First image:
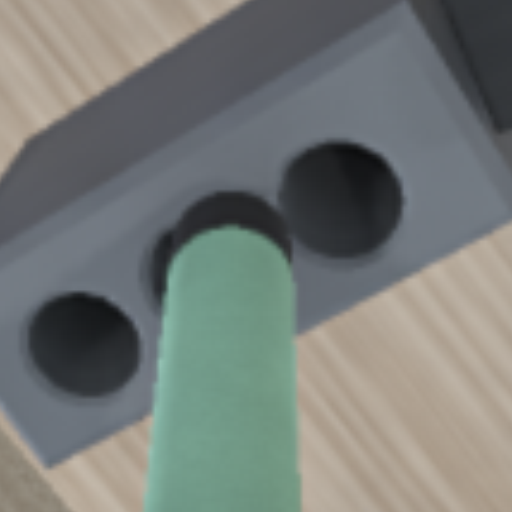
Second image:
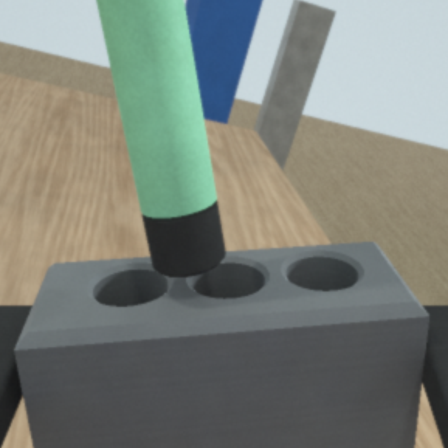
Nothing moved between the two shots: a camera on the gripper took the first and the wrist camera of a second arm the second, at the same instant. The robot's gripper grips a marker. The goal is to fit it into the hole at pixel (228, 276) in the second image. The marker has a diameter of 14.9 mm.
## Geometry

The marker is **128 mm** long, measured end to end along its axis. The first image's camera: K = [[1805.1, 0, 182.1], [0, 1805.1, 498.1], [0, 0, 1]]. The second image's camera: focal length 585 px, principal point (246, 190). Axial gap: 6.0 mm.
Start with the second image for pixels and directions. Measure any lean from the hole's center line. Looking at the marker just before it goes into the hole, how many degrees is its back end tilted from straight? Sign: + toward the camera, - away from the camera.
-4°
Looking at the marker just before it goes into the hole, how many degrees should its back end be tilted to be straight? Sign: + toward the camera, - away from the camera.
+4°
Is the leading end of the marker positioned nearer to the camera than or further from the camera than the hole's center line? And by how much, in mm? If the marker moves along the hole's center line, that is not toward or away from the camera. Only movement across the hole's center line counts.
4.4 mm nearer
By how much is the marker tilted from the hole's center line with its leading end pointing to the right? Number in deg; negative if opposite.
7
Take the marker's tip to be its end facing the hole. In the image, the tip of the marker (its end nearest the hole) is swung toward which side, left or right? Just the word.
right
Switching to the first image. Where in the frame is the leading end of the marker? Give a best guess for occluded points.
(231, 244)
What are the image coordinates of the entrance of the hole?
(206, 279)
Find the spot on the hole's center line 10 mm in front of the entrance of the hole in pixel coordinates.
(193, 312)
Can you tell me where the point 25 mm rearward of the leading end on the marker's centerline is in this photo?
(228, 331)
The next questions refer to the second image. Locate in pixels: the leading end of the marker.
(190, 262)
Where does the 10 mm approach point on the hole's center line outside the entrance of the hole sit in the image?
(226, 233)
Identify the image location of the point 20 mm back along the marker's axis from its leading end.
(172, 168)
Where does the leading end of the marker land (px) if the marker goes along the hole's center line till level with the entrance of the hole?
(191, 288)
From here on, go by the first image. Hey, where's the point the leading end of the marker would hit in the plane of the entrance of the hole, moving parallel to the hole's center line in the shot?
(238, 225)
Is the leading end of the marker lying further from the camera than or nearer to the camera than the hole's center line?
Nearer
